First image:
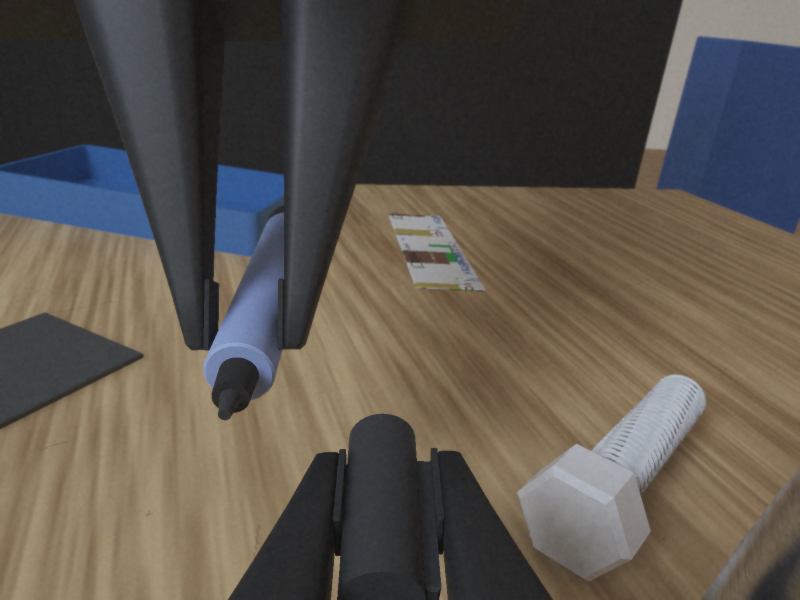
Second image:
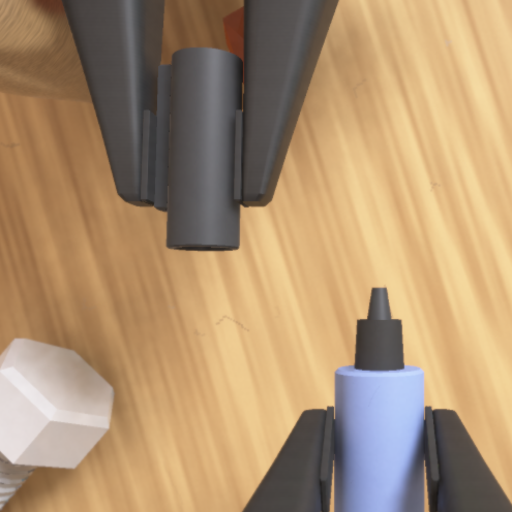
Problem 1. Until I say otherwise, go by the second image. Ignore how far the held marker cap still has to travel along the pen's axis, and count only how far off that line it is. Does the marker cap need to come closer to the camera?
Yes.
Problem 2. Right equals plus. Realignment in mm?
32 mm
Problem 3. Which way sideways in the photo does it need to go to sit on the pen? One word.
right
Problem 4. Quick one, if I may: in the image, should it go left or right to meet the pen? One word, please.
right
